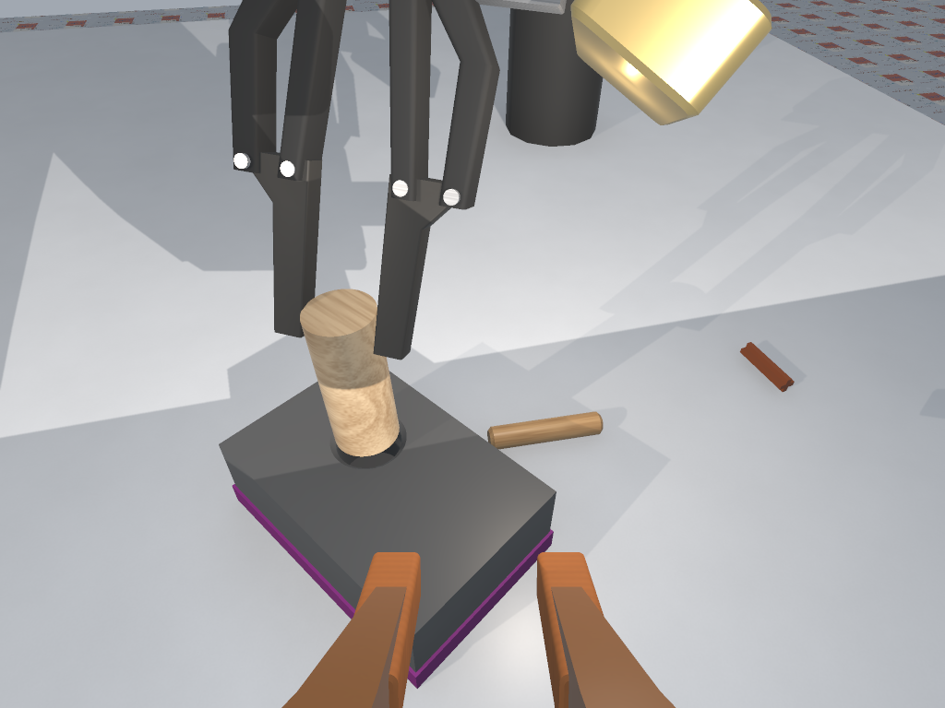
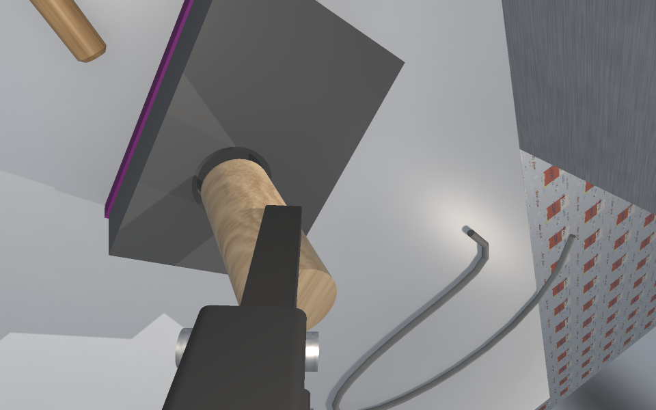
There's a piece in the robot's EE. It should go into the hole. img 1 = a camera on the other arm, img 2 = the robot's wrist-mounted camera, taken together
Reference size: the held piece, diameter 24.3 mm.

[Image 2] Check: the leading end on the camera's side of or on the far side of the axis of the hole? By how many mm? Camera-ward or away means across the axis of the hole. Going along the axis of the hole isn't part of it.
0.1 mm to the far side

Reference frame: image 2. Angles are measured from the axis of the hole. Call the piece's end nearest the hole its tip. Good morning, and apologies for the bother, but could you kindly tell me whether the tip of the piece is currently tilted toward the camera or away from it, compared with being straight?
Toward

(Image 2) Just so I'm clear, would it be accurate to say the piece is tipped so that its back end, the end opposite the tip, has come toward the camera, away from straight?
No
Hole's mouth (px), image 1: [368, 438]
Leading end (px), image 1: [367, 431]
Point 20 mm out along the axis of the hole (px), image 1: [362, 402]
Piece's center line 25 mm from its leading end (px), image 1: [355, 384]
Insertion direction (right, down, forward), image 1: [-0.02, 0.73, 0.68]
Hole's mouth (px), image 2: [233, 184]
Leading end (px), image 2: [236, 189]
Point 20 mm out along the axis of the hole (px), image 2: [248, 211]
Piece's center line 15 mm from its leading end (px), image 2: [247, 213]
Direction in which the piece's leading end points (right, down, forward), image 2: [-0.41, -0.54, 0.74]
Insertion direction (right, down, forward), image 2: [-0.42, -0.49, 0.77]
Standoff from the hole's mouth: 4.2 mm
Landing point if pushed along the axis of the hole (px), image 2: [233, 184]
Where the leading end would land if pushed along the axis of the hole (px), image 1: [368, 438]
